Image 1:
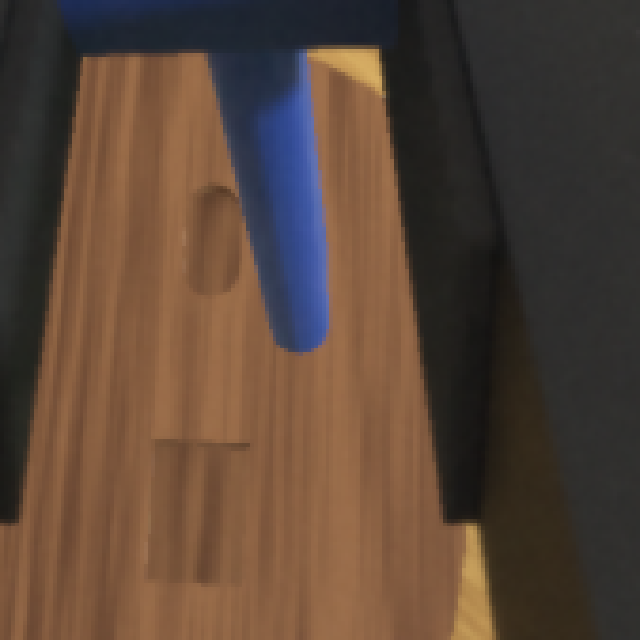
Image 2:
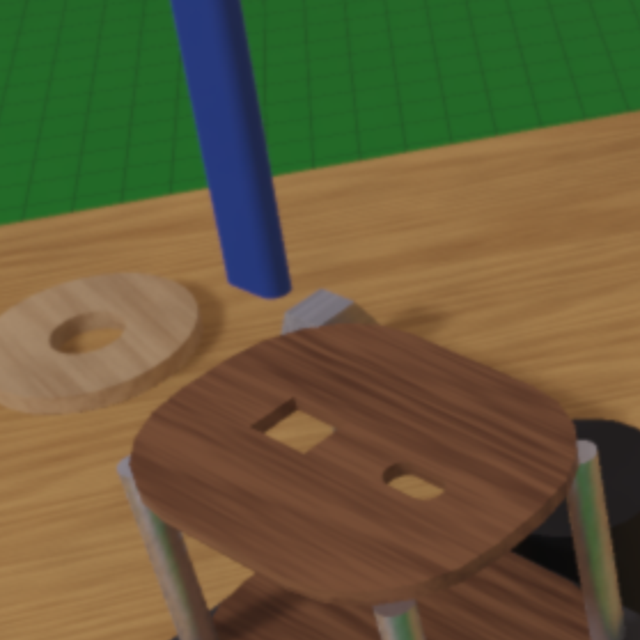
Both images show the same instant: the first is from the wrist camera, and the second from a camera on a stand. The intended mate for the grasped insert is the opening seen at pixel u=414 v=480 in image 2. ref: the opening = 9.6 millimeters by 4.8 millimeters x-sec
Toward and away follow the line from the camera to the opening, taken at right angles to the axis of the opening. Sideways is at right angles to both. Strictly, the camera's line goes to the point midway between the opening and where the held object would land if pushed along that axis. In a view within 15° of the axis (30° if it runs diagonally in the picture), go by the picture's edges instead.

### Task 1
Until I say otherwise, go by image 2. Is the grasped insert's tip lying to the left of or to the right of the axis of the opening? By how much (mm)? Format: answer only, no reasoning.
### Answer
Left, 11.7 mm
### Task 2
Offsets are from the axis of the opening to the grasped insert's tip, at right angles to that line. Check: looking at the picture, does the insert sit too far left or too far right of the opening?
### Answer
Too far left
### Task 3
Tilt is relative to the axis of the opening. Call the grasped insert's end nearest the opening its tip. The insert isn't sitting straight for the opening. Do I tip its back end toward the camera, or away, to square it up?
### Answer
Toward
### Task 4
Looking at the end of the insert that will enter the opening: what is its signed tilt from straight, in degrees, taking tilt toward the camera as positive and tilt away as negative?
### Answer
2°
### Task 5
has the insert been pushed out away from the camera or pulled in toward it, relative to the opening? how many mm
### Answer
pushed out away from the camera, 5.2 mm
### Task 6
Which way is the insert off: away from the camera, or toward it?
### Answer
away
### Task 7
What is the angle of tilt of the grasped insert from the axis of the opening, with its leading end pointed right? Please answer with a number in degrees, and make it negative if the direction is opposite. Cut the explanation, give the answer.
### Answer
-4
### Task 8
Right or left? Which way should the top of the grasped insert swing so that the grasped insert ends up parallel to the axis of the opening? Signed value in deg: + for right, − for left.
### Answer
-4
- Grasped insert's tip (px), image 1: x=298, y=286
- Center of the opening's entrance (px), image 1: x=212, y=239
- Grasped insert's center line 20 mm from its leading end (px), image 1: x=283, y=196
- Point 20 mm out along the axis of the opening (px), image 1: x=209, y=169
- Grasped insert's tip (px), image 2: x=259, y=284
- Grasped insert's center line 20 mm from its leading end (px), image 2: x=230, y=130
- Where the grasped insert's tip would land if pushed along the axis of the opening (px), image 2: x=315, y=480
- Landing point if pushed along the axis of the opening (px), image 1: x=287, y=376
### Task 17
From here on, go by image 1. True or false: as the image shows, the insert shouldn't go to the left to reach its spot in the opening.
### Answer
False
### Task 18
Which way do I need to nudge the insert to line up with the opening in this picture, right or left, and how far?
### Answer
Left, 6.2 mm
